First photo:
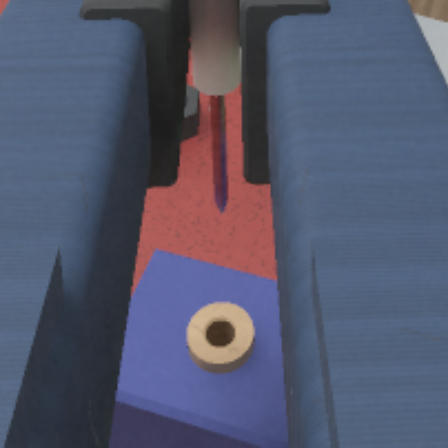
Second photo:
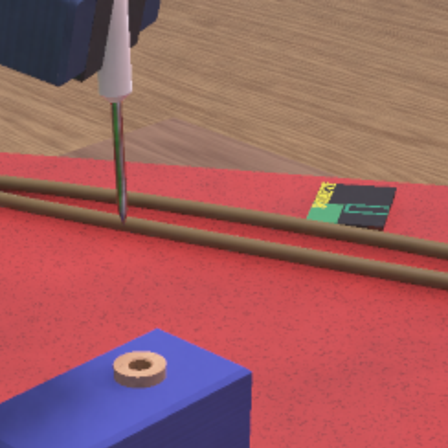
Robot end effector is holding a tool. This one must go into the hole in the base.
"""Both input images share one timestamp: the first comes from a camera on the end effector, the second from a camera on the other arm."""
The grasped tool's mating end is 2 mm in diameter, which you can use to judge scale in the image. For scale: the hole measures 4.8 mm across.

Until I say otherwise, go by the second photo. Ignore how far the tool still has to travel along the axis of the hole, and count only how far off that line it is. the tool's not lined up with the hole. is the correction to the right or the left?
to the right
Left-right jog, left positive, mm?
-2.6 mm
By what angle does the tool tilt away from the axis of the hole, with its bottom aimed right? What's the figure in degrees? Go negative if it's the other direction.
+2
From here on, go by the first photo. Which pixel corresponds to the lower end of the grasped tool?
[221, 212]
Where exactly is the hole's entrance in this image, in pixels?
[220, 332]
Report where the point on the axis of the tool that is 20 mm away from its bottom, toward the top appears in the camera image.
[218, 112]
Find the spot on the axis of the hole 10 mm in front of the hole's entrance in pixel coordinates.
[217, 293]
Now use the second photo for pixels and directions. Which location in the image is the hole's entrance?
[139, 363]
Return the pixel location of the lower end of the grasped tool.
[123, 224]
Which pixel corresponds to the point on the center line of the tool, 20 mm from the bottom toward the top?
[117, 123]
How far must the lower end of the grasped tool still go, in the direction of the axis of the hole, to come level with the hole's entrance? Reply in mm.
30.8 mm
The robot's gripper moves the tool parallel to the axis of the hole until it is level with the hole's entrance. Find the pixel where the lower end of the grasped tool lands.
[127, 365]
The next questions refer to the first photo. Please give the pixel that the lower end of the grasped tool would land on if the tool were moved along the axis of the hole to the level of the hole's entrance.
[230, 343]
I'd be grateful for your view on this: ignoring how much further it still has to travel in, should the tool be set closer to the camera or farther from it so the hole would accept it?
farther
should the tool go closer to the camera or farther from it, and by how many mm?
farther from the camera, 2.2 mm
